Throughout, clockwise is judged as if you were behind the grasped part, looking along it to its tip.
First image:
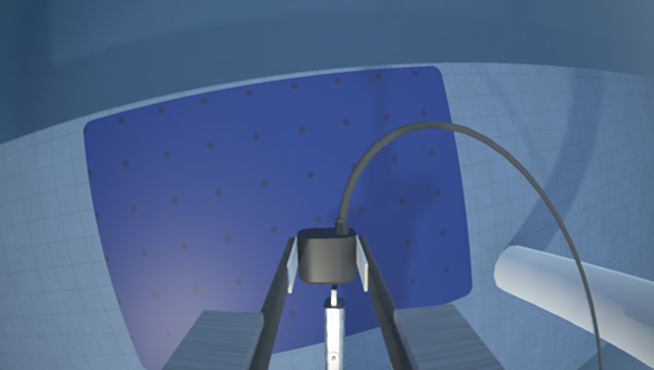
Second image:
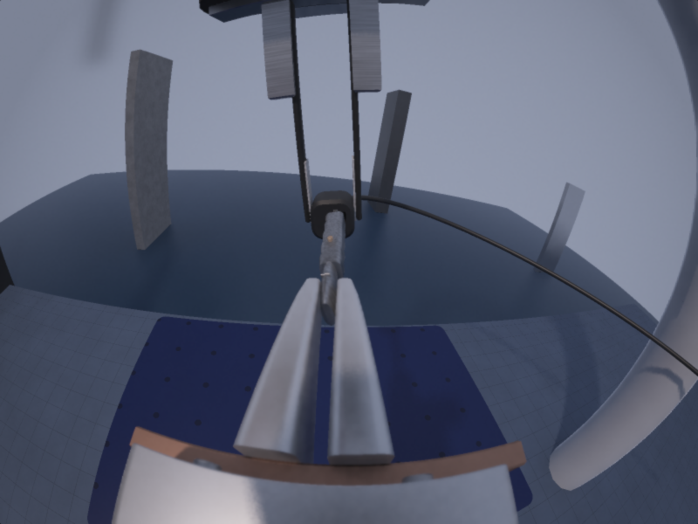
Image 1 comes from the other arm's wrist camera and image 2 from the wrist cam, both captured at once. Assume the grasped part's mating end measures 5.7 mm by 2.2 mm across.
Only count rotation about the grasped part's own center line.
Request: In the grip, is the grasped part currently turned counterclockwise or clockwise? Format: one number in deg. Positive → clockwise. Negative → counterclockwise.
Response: -10
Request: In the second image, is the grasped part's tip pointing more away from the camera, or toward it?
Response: away
